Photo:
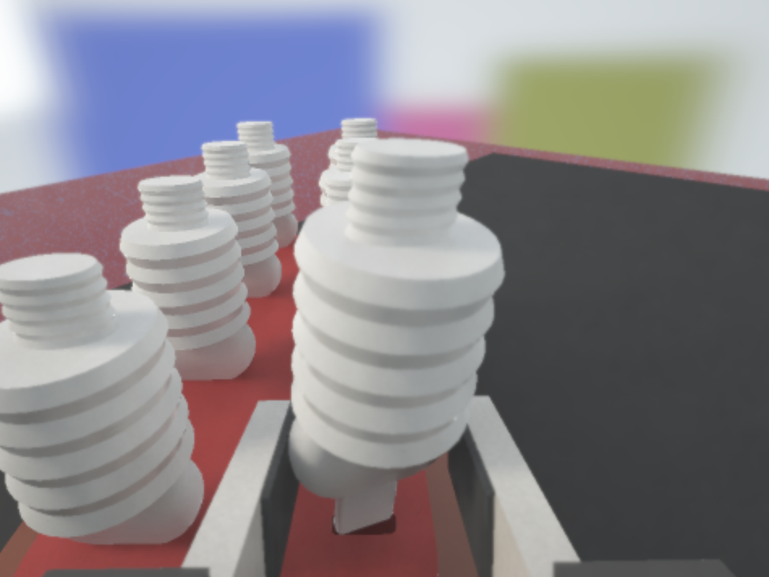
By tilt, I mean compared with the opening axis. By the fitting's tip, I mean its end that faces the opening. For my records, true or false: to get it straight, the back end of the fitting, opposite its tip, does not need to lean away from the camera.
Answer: False
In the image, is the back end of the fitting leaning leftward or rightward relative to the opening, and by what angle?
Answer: Rightward, 6.3°
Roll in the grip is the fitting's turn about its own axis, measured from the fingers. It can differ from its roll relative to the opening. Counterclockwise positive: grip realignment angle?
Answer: -21.1°
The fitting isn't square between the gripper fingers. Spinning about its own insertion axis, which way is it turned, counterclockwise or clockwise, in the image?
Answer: counterclockwise
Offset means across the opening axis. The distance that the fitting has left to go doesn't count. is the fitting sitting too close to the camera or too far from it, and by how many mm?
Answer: too close to the camera, 1.7 mm
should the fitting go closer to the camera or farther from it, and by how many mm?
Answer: farther from the camera, 1.7 mm
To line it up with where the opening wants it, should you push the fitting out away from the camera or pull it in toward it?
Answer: Push out
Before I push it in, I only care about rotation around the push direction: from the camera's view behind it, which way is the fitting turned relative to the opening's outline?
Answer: Counterclockwise
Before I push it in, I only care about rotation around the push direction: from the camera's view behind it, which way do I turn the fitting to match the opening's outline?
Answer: Clockwise
